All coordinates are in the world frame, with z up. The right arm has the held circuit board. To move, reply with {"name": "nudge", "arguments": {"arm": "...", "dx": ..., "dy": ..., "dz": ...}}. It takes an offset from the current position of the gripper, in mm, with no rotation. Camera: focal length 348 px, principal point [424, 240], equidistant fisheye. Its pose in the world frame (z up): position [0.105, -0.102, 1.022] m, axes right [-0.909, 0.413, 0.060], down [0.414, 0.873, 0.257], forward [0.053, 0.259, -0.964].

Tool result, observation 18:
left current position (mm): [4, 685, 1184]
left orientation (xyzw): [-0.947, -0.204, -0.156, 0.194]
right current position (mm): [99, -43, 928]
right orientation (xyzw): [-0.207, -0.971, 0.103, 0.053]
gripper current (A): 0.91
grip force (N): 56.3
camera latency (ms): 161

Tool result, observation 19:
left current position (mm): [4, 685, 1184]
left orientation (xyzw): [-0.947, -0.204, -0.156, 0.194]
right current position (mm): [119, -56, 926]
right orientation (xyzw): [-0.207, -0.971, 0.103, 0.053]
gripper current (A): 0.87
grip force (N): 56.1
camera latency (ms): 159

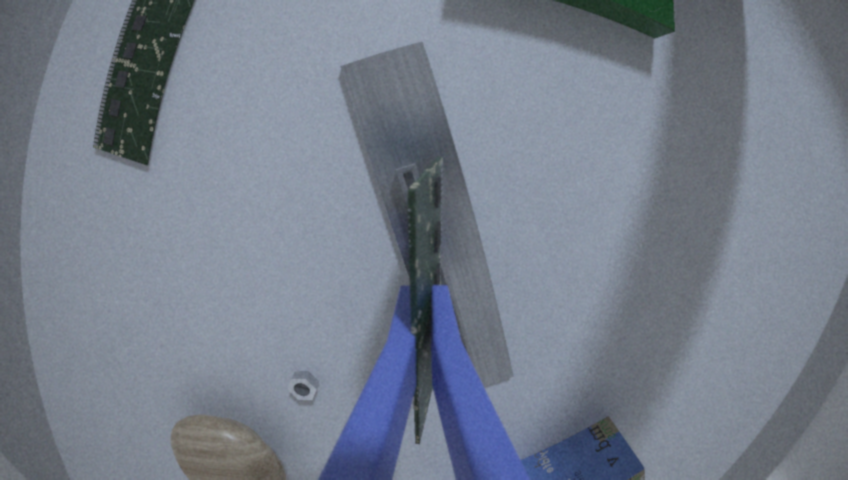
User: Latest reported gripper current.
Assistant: 0.87 A
